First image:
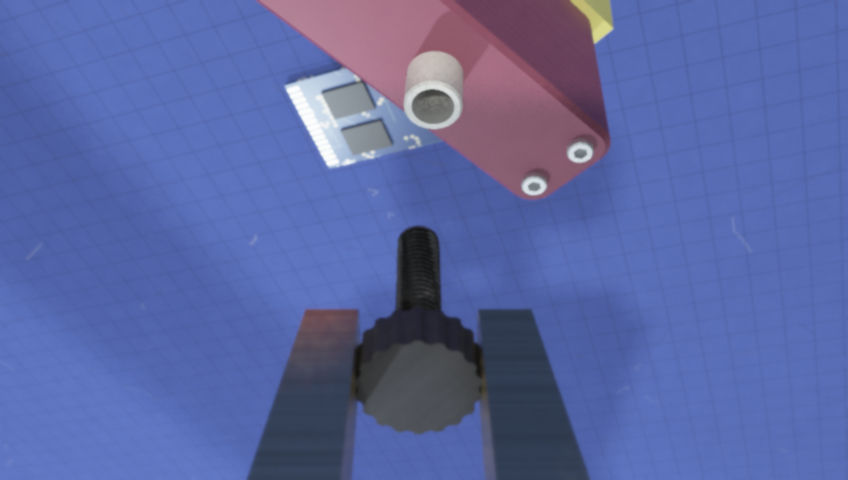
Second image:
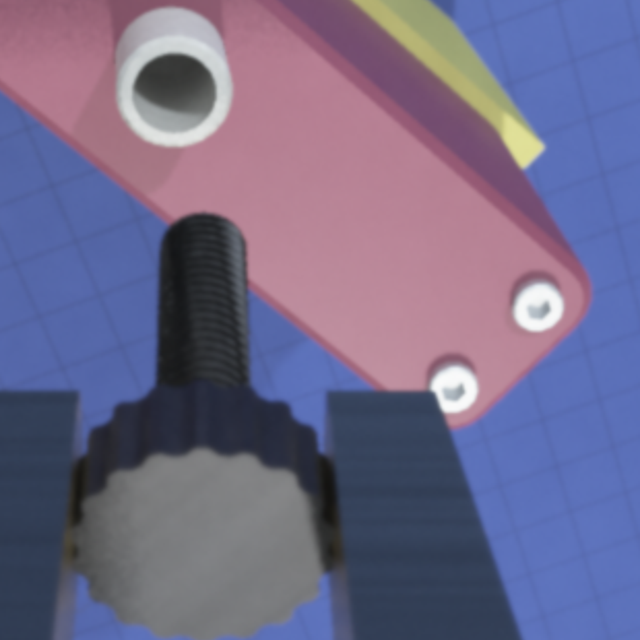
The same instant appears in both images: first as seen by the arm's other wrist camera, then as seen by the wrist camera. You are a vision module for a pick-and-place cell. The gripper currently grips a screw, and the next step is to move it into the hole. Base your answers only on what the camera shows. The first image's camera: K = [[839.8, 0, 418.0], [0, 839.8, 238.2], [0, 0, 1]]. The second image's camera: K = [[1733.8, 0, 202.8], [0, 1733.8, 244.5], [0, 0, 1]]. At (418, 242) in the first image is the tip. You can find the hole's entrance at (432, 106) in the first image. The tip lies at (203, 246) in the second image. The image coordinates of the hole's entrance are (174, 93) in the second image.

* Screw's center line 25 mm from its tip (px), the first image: (418, 365)
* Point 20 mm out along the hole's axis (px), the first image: (427, 187)
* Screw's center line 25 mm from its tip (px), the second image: (203, 499)
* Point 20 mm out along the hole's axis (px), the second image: (184, 178)
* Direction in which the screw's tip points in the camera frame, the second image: [0.00, -0.56, 0.83]
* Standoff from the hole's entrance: 31.9 mm
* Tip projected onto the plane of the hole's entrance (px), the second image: (183, 97)
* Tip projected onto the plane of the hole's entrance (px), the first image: (428, 105)
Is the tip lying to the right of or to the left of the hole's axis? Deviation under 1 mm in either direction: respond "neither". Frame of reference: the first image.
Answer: neither
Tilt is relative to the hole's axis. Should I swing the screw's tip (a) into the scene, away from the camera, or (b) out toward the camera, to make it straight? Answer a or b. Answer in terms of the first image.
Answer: b
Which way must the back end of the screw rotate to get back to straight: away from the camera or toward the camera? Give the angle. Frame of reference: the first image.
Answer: Away from the camera, 11.2°
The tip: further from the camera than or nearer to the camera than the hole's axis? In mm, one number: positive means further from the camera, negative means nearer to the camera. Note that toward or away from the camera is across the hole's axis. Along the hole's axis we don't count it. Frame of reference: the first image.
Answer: -0.3
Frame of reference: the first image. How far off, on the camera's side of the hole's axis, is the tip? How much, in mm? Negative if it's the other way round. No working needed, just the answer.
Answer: 0.3
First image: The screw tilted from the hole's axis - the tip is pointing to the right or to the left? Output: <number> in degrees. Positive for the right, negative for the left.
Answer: -2.5
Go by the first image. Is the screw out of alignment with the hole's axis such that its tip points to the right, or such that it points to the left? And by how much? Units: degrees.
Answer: Left, 2.5 degrees
